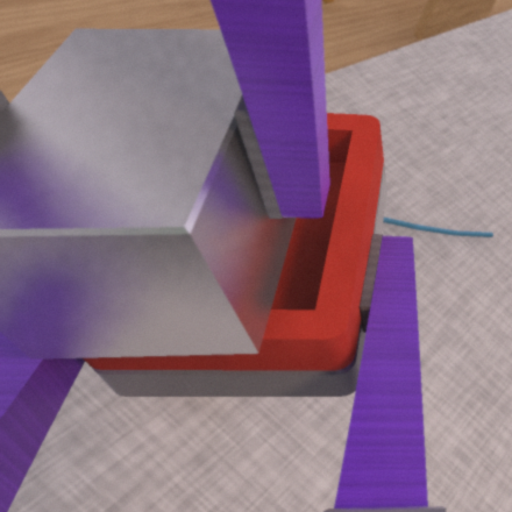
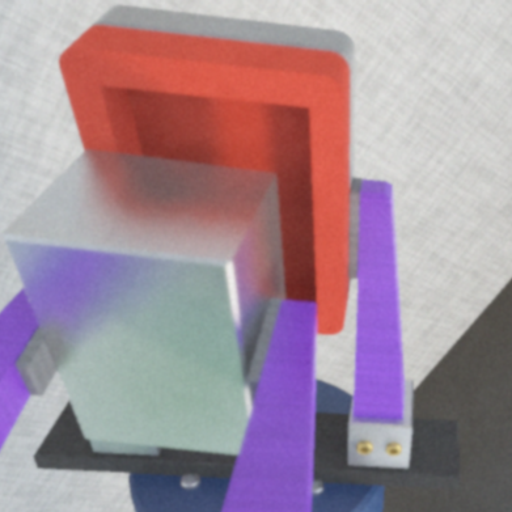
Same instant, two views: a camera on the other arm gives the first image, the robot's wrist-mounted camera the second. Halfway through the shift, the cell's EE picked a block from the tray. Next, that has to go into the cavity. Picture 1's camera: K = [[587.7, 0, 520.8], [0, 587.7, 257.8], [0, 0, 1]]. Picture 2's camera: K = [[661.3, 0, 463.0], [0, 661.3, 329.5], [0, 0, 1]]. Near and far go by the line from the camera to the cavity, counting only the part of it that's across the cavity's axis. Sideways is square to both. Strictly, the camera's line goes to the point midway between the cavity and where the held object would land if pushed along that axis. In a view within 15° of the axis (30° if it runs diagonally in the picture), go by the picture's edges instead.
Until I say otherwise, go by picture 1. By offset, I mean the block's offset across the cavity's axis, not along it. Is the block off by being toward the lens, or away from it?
Toward the lens, 7.6 mm.
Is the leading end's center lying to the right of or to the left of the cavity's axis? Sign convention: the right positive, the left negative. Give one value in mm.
-10.9
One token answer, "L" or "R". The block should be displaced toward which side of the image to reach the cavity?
R
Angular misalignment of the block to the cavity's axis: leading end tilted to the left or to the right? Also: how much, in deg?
right, 3°
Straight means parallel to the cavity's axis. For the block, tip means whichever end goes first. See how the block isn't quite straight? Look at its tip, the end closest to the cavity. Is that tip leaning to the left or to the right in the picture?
Right
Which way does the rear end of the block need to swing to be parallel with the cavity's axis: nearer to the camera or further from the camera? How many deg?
nearer, 3°
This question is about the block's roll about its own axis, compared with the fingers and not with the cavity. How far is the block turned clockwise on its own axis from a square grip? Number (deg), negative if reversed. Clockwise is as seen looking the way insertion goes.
0
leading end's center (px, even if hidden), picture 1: (196, 242)
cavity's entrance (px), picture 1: (245, 205)
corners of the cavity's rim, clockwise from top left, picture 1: (191, 122), (352, 130), (315, 310), (101, 307)
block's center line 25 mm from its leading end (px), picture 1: (135, 136)
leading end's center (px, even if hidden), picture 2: (201, 266)
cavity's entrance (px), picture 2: (224, 217)
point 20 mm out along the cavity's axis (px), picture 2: (198, 278)
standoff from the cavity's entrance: 1.8 mm
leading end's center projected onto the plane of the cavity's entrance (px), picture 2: (204, 261)
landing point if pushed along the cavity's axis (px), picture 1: (199, 249)
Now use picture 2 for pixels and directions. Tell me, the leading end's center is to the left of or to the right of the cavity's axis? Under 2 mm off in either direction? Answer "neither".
neither
